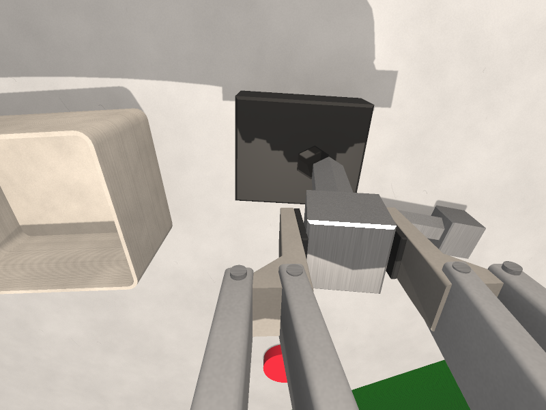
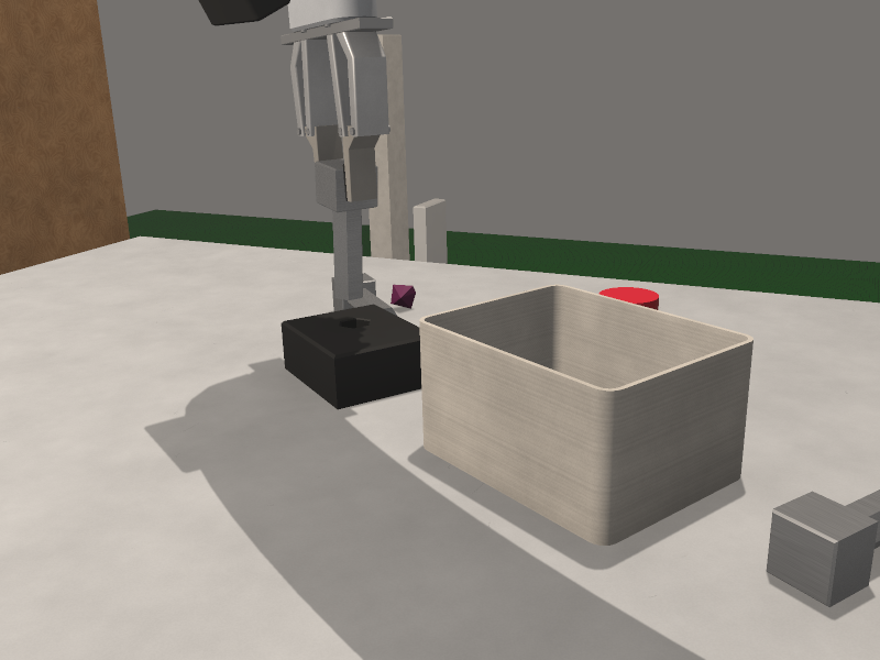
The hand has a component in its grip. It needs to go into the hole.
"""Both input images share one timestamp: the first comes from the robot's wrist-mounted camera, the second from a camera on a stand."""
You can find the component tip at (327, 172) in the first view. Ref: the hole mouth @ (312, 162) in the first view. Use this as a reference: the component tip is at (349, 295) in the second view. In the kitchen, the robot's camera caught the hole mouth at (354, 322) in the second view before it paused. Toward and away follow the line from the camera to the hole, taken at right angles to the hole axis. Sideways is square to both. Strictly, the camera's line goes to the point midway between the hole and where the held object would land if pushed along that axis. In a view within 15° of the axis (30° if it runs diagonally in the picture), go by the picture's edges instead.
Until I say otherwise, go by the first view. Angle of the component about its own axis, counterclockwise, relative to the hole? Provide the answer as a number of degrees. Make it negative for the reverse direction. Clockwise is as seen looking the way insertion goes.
+2

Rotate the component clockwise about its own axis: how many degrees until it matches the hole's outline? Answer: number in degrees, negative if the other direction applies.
+2

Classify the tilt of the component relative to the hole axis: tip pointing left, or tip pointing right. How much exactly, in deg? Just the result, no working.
Right, 4 degrees

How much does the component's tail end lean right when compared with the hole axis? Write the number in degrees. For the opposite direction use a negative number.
-4

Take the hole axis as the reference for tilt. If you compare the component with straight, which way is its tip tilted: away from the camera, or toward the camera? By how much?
Away from the camera, 2 degrees

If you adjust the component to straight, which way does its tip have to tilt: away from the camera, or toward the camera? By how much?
Toward the camera, 2 degrees

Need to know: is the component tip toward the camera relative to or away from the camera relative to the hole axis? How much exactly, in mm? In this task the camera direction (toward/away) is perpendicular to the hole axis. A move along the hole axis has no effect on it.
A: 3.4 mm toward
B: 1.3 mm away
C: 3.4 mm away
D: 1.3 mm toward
C

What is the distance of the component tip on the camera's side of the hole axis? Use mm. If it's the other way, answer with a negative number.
-3.4
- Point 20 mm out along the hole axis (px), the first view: (316, 173)
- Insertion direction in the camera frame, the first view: [0.01, -0.44, 0.90]
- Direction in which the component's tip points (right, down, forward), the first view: [0.09, -0.43, 0.90]
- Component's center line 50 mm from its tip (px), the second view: (347, 223)
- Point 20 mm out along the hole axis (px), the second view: (353, 294)
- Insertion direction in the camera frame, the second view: [0.02, 0.95, 0.31]
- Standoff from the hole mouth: 17.7 mm
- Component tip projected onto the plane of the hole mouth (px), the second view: (350, 320)
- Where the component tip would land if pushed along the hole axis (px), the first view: (323, 163)

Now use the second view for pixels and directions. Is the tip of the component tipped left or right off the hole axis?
Left

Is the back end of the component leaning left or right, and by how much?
Right, 2°
